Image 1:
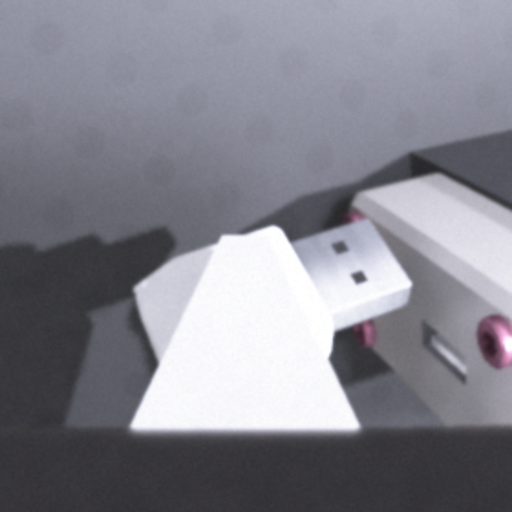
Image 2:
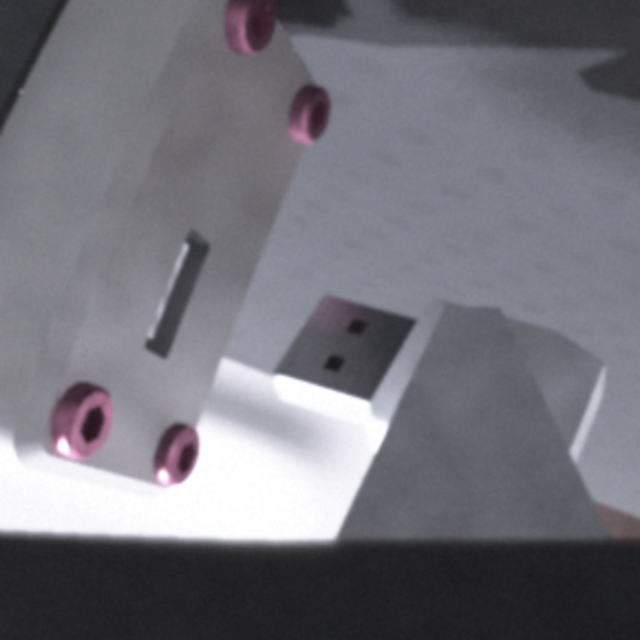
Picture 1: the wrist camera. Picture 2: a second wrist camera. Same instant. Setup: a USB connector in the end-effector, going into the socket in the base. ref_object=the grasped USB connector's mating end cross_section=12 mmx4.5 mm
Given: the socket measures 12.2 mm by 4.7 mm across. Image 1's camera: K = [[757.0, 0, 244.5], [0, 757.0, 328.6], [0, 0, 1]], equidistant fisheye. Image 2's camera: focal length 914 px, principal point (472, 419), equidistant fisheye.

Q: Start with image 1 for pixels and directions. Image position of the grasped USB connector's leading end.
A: (387, 260)
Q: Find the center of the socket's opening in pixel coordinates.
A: (443, 351)
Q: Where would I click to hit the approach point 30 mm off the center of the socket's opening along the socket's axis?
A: (242, 417)
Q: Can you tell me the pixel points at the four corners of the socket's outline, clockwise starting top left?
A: (421, 318), (466, 357), (466, 386), (422, 345)
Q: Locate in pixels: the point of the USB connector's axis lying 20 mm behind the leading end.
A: (243, 309)
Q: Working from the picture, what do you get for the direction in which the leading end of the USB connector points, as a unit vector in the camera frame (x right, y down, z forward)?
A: [0.93, -0.32, 0.19]
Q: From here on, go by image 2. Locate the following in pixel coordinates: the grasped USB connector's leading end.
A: (302, 345)
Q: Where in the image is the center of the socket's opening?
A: (178, 294)
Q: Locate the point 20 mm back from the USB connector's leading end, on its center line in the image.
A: (474, 396)
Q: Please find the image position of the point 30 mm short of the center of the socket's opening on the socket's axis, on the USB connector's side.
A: (475, 378)
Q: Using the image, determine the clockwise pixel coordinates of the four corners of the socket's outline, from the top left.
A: (191, 226), (211, 245), (166, 360), (143, 348)
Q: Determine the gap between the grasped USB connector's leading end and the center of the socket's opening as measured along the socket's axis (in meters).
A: 0.0073
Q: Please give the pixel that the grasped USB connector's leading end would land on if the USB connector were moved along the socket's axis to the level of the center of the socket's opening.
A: (244, 328)
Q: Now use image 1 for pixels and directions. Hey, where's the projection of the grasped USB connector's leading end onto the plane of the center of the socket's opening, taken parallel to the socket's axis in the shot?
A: (435, 246)
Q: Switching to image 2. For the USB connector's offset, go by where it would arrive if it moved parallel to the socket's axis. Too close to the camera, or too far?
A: Too far.
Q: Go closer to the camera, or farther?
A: Closer.
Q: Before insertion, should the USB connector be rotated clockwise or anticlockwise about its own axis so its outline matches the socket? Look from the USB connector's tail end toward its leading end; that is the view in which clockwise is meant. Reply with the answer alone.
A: anticlockwise
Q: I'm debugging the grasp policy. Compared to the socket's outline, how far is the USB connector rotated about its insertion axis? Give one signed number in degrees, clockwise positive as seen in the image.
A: 26°
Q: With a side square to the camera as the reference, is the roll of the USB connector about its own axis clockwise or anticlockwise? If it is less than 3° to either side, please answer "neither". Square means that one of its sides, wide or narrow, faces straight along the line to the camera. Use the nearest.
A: clockwise
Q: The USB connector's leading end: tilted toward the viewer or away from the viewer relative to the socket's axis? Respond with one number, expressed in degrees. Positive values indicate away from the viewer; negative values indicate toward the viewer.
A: 3
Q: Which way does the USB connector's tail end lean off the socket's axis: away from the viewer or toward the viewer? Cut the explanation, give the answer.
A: toward
